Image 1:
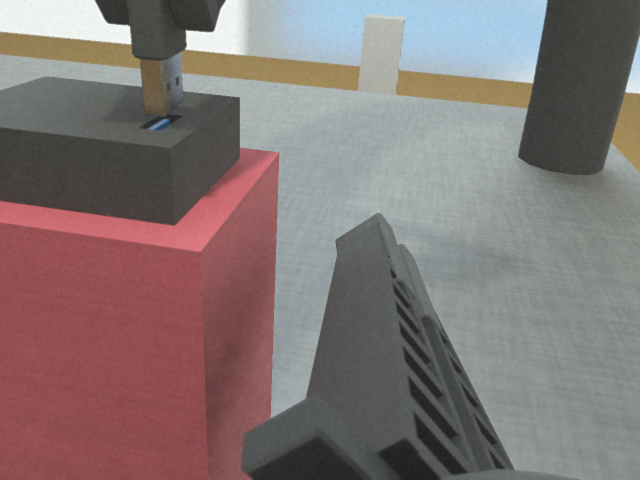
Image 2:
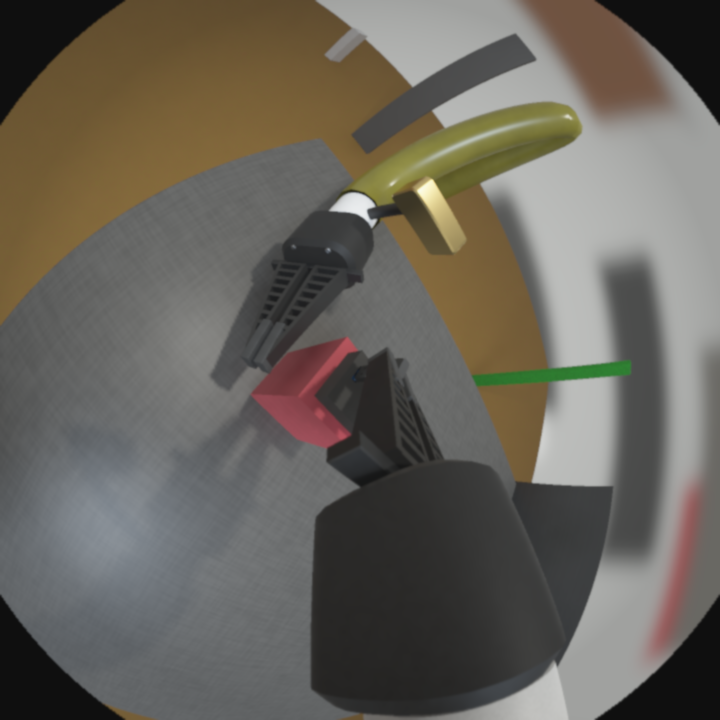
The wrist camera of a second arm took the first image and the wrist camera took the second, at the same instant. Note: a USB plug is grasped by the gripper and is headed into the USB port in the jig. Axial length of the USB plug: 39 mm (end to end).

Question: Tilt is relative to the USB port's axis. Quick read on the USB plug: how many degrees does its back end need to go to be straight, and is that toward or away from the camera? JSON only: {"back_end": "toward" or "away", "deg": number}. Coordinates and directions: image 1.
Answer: {"back_end": "away", "deg": 2}
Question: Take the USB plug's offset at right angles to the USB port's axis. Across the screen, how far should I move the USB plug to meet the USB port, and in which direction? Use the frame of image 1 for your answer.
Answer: 0.8 mm to the left
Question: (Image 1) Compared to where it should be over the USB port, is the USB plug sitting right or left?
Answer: right
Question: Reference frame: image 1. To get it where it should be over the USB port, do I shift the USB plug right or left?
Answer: left
